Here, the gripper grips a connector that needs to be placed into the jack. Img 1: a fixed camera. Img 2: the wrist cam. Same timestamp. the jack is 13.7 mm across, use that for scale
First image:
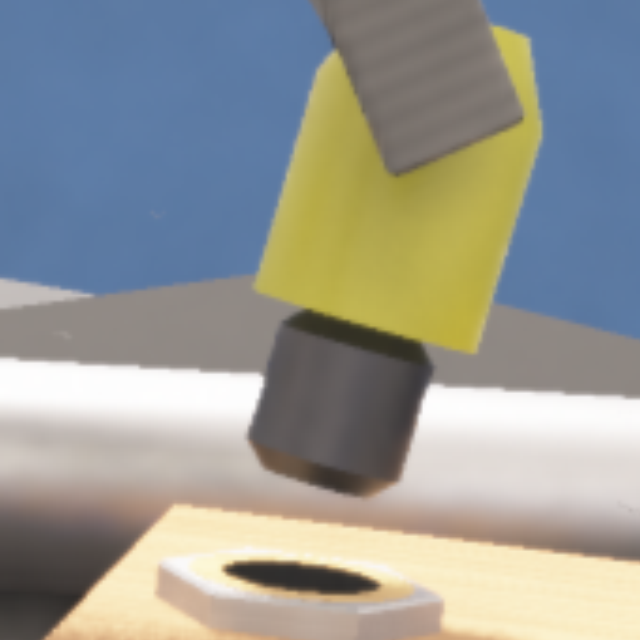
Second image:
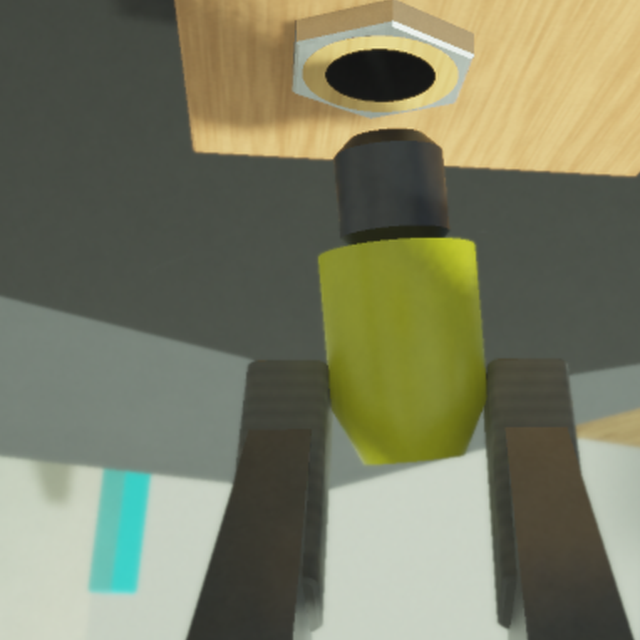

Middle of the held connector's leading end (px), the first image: (316, 482)
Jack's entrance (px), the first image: (301, 577)
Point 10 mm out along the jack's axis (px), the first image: (314, 460)
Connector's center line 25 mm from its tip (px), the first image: (402, 192)
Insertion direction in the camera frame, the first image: [-0.09, 0.96, 0.27]
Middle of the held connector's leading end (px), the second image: (386, 138)
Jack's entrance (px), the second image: (380, 76)
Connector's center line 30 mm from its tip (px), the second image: (407, 381)
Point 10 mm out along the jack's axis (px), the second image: (380, 152)
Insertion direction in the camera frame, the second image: [-0.01, -0.98, 0.18]
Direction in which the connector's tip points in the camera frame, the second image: [-0.09, -1.00, 0.00]
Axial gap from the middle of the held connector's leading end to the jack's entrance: 8 mm
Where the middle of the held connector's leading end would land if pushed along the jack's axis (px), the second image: (386, 77)
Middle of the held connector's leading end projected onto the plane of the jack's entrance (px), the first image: (305, 576)
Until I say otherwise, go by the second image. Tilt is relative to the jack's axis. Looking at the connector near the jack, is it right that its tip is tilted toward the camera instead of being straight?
Yes
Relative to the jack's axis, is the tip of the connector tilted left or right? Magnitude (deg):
Left, 5 degrees
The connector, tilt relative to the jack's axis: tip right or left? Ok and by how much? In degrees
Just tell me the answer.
Left, 5 degrees
